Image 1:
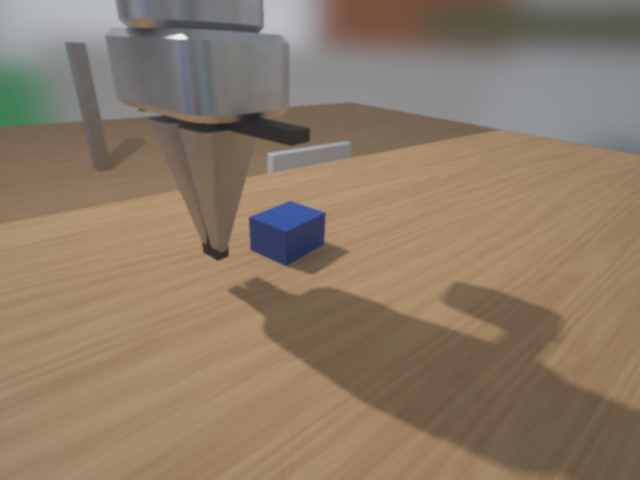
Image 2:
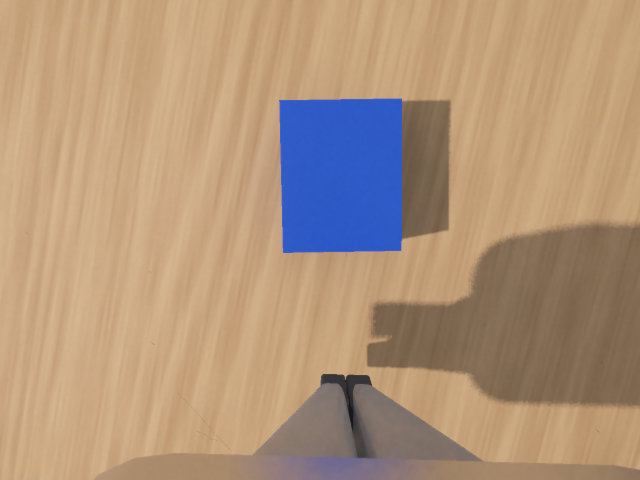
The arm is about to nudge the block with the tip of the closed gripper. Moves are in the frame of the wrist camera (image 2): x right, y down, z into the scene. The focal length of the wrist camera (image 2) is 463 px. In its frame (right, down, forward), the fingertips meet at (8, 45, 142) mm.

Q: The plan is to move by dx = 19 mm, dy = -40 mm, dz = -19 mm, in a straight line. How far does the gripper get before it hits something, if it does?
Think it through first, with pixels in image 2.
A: Path of the gripper's tip: (345, 387) to (419, 260)
Height above the table: 20 mm to 36 mm
Nothing is in the way.
Answer: All the way
